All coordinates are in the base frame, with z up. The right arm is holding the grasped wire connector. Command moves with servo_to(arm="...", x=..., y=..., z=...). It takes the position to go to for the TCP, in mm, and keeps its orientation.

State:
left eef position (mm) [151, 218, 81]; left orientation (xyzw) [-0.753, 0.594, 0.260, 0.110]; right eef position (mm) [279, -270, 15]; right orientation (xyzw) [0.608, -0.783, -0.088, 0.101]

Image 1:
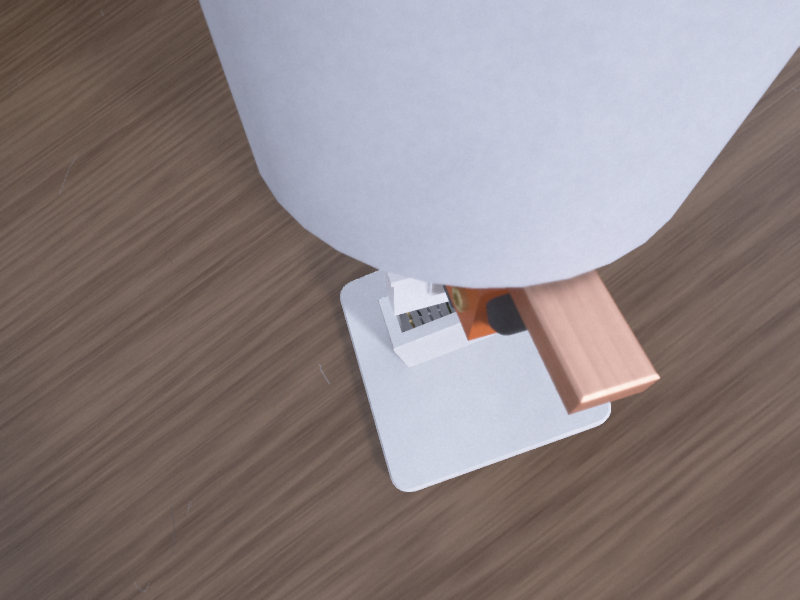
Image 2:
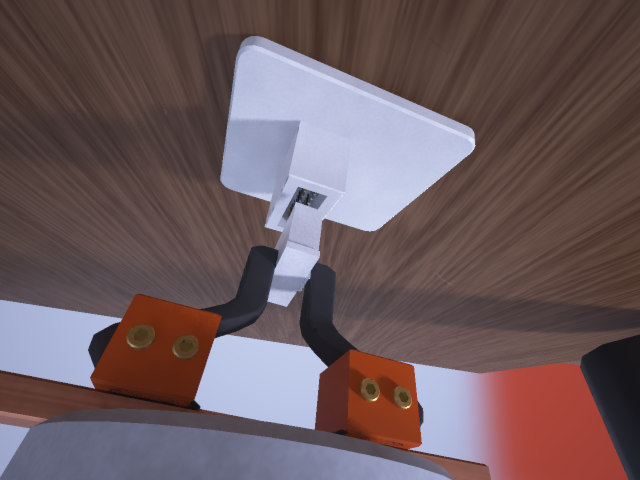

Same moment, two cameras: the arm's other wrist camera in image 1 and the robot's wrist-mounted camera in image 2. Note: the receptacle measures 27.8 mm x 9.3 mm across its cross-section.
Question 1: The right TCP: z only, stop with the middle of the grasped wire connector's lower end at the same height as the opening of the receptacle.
servo_to(arm="right", x=279, y=-270, z=7)

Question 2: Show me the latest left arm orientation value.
[-0.753, 0.594, 0.260, 0.110]
